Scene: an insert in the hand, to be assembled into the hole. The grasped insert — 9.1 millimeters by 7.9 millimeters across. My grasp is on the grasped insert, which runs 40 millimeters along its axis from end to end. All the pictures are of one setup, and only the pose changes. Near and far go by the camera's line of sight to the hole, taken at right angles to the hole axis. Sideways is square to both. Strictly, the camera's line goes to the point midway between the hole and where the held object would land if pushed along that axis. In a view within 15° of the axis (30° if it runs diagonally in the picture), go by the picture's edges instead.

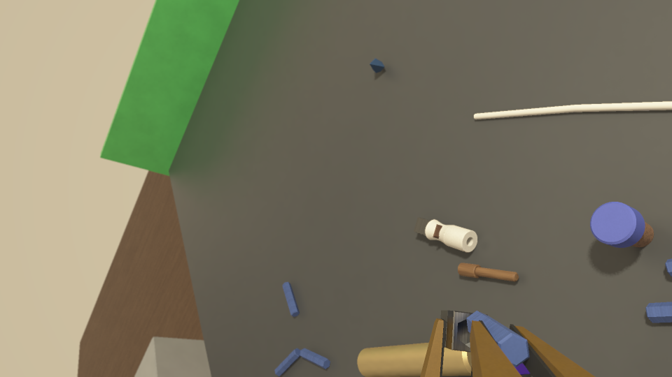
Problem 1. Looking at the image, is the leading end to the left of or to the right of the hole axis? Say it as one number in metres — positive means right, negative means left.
0.0025

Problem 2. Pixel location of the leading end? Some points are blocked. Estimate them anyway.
[478, 323]

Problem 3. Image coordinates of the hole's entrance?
[470, 332]

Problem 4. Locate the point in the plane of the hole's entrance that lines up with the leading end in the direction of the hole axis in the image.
[476, 323]

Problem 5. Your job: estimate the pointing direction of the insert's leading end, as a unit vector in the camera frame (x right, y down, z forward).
[0.06, 0.11, 0.99]

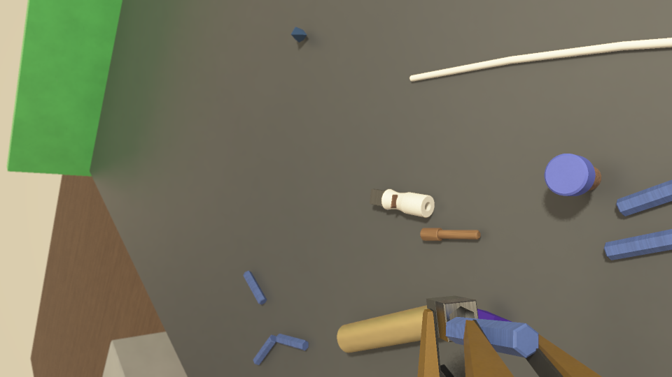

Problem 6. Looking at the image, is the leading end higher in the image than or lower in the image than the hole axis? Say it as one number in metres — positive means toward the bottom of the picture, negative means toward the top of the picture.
0.0039

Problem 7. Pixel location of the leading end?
[455, 329]

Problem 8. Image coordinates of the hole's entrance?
[462, 321]

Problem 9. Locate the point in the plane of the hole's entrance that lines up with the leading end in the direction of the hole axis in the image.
[453, 329]

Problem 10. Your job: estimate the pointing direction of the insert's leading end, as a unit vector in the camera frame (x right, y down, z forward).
[-0.24, 0.22, 0.95]

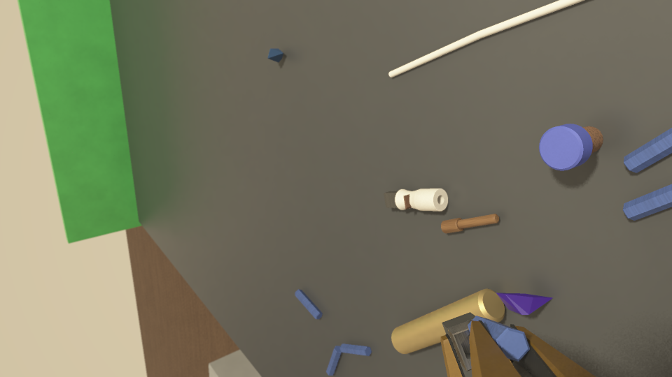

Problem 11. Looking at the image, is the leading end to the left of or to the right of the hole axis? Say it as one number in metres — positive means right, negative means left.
0.0014

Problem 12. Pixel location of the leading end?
[479, 328]

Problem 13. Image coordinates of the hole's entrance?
[476, 347]

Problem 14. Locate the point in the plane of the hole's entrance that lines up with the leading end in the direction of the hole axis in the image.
[479, 327]

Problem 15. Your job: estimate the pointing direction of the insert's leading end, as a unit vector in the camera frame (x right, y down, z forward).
[0.08, 0.18, 0.98]

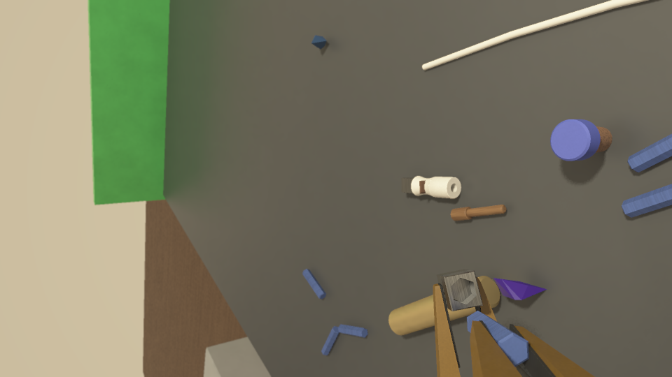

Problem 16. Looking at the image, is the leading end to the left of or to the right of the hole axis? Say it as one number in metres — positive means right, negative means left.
0.0018

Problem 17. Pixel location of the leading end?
[478, 323]

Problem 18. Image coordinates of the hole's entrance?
[463, 291]

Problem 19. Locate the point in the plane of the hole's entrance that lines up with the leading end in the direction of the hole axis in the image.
[469, 317]

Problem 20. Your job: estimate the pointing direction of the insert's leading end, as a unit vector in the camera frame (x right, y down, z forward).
[0.06, 0.11, 0.99]

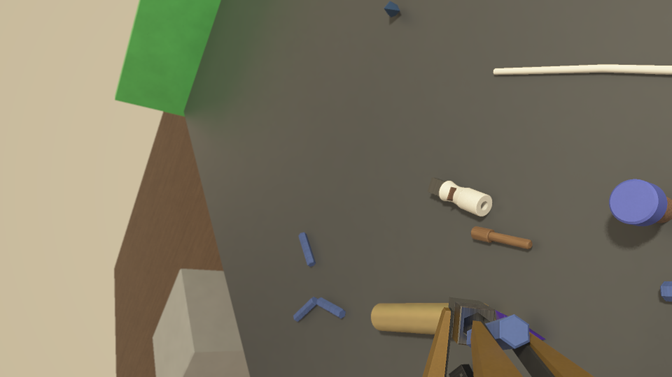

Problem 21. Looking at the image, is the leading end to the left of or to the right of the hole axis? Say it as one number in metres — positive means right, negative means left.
-0.0004

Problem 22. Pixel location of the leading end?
[477, 339]

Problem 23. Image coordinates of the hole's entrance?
[476, 327]

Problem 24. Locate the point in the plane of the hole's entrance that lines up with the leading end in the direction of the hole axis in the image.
[475, 337]

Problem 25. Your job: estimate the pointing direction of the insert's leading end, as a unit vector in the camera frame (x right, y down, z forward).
[0.03, 0.36, 0.93]

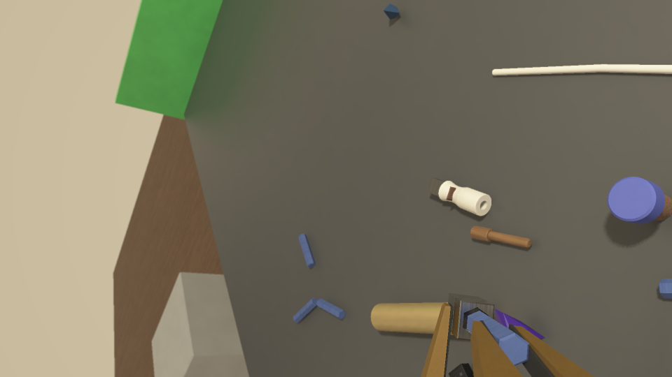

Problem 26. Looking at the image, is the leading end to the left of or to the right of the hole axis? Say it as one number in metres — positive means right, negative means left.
0.0000

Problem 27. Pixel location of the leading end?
[478, 323]

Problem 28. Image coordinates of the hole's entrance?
[476, 321]

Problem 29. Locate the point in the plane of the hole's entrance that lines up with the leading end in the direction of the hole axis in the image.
[476, 321]

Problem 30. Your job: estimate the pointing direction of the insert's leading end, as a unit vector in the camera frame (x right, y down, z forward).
[0.06, 0.11, 0.99]

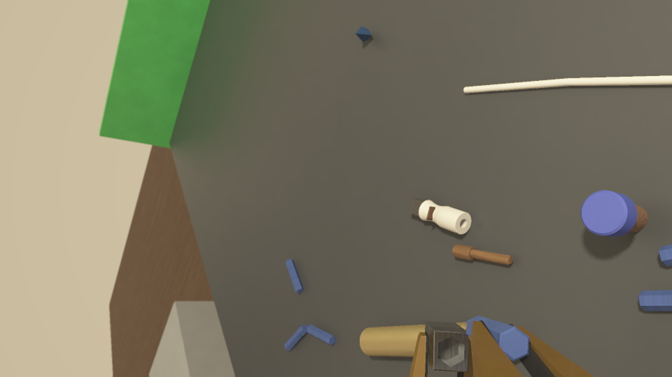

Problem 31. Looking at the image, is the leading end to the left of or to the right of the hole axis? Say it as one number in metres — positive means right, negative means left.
0.0094

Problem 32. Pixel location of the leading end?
[477, 328]

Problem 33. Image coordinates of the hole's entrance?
[451, 351]

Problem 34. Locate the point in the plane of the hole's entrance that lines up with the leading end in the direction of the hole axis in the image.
[477, 328]

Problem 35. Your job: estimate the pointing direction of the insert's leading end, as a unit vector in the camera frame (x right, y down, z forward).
[0.05, 0.19, 0.98]

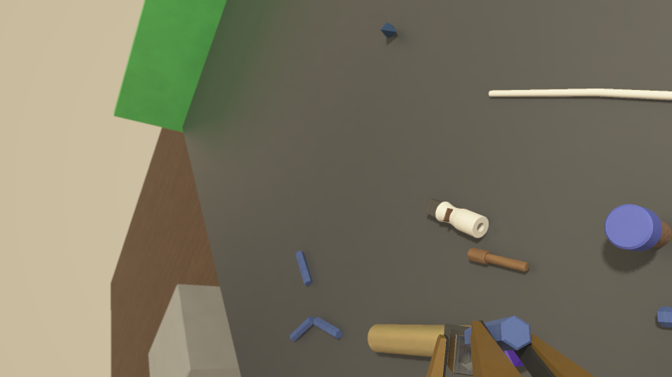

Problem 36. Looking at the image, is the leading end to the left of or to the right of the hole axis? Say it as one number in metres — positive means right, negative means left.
0.0008

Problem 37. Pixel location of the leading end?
[475, 338]

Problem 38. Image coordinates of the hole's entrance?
[471, 356]

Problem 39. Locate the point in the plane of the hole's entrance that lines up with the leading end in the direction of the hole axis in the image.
[473, 336]

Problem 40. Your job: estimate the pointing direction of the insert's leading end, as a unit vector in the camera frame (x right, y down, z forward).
[0.00, 0.34, 0.94]
